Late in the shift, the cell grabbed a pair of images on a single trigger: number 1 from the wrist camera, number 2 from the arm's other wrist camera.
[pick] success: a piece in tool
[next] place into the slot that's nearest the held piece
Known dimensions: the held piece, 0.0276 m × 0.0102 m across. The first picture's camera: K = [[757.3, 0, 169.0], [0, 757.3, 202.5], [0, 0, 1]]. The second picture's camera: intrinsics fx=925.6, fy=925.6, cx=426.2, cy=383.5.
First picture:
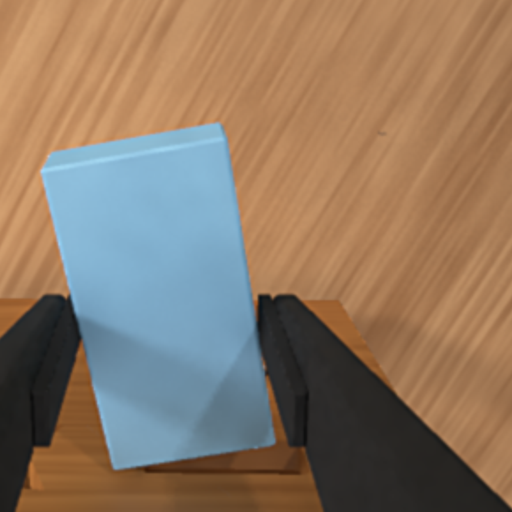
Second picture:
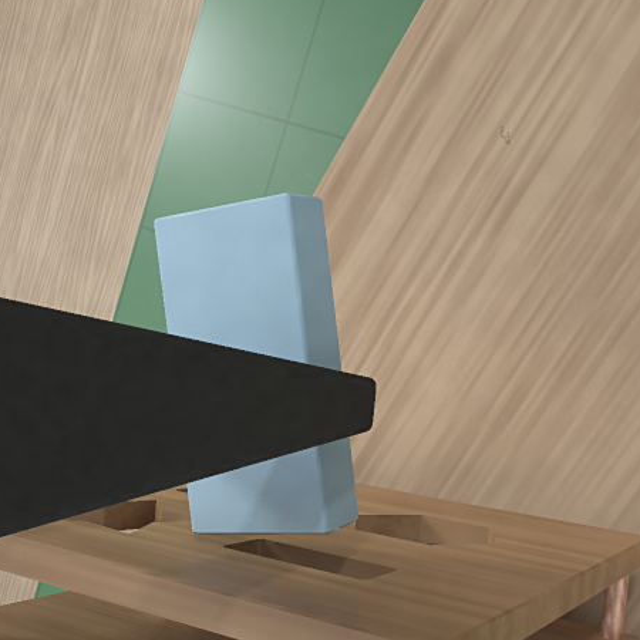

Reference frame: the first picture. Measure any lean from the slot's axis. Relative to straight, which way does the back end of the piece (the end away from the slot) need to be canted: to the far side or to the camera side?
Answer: Far side
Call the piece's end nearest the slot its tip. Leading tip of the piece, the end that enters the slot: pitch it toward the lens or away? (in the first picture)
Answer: Toward the lens
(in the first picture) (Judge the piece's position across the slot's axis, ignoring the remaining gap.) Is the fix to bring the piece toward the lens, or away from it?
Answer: Away from the lens, 3 mm.
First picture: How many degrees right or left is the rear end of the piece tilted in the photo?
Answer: 10° left.
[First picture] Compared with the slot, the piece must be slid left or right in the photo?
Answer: Right
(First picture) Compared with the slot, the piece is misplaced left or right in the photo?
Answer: Left
